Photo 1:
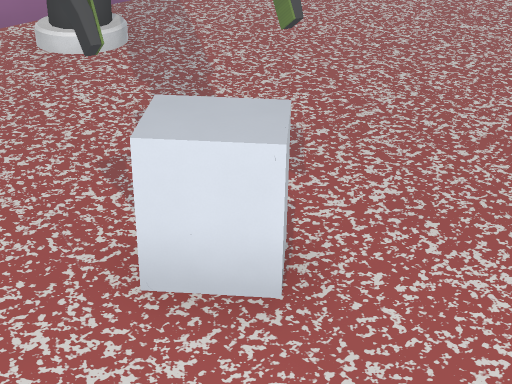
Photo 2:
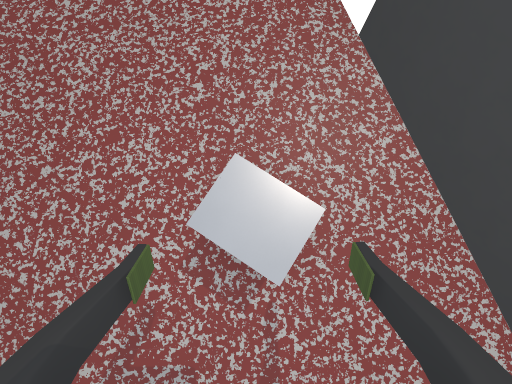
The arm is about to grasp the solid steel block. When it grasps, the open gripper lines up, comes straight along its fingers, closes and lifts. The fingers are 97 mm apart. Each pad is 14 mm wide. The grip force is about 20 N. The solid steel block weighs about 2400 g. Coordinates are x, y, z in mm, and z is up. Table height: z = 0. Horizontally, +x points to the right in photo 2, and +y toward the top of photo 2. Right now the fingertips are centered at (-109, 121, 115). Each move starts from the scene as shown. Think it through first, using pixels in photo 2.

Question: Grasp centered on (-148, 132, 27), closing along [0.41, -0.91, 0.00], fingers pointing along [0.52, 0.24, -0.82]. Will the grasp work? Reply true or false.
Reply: Open fingertips: (185, 183) and (229, 291)
Their height above the table: 27 mm
Way in: clear.
The fingers overlap it by 10 mm from their tips.
They meet a corner or a slope.
That's too steep for friction to hold.
Answer: false

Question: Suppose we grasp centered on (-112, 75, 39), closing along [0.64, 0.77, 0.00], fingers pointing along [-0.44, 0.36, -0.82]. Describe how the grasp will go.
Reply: Open fingertips: (205, 367) and (288, 260)
Their height above the table: 39 mm
Way in: a finger hits the solid steel block at (287, 258).
Answer: A finger hits the solid steel block on the way in.
